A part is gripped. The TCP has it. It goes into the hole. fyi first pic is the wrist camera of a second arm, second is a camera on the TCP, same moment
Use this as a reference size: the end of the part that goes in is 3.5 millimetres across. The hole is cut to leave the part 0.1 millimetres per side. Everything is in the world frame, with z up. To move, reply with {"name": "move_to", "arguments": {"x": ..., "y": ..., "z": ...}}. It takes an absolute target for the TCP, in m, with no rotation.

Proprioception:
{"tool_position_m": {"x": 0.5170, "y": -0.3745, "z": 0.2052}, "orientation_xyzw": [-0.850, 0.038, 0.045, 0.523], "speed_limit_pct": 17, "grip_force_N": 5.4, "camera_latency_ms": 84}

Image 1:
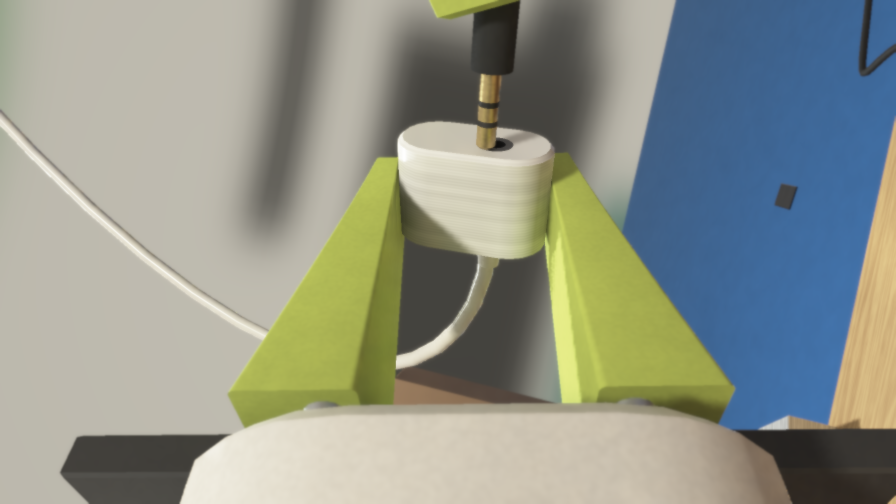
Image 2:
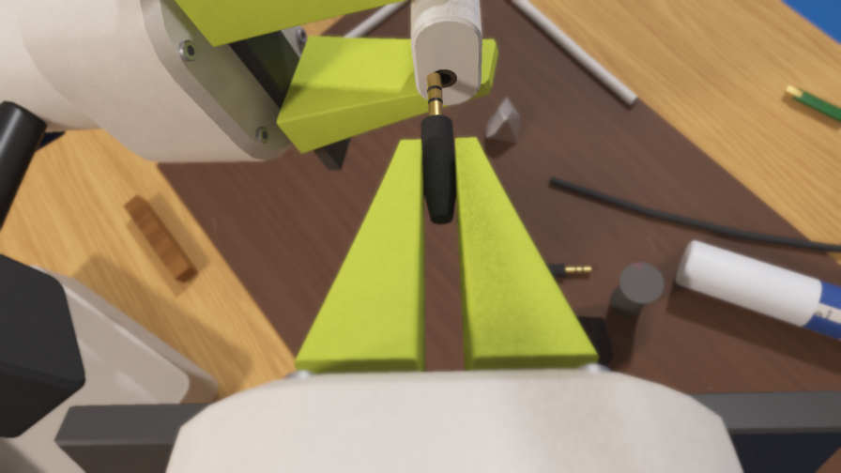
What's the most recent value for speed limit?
17%

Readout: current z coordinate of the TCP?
0.2052 m
